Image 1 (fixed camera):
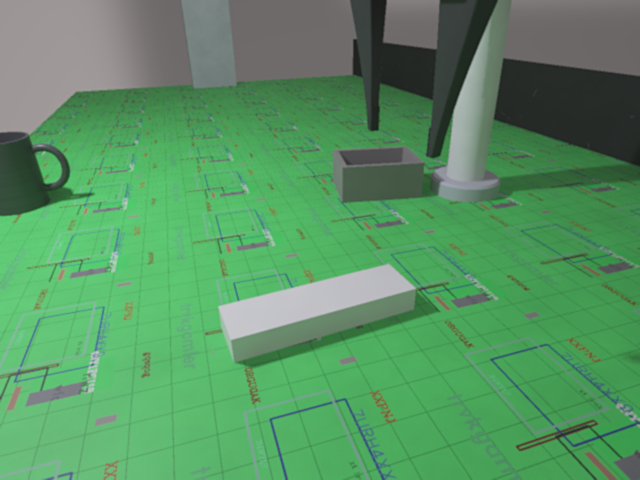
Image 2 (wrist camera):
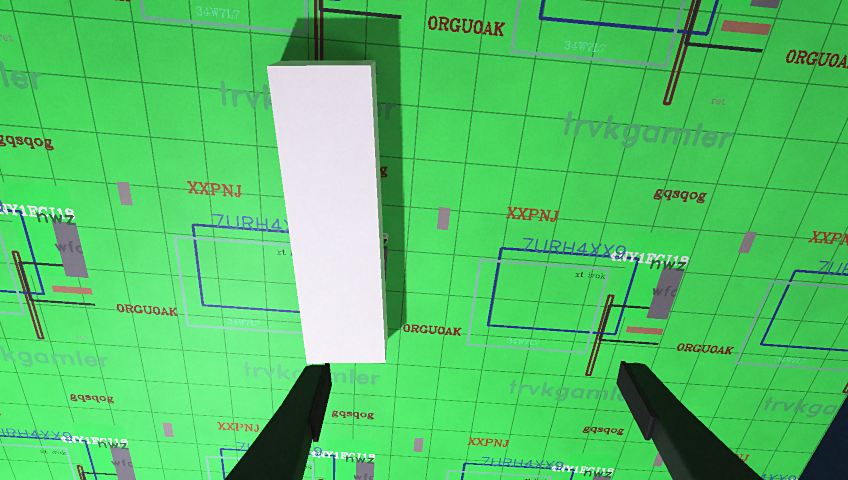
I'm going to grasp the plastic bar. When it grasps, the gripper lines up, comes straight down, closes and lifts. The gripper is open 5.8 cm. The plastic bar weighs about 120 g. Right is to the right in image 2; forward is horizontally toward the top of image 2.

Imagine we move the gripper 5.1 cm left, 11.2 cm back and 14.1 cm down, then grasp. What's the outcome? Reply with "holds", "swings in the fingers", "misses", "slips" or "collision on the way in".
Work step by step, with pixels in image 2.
Open fingertips: (297, 362) and (401, 362)
Their height above the table: 1.2 cm
Way in: clear.
Between the pads: nothing. They close 0.4 cm to the side of it.
Answer: misses

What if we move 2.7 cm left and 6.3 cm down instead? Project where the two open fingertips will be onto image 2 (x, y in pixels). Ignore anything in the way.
(280, 240) and (463, 239)

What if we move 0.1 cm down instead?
(331, 371) and (616, 369)

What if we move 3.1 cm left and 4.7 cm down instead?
(249, 264) and (451, 263)

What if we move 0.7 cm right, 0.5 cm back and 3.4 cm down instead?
(381, 301) and (597, 300)
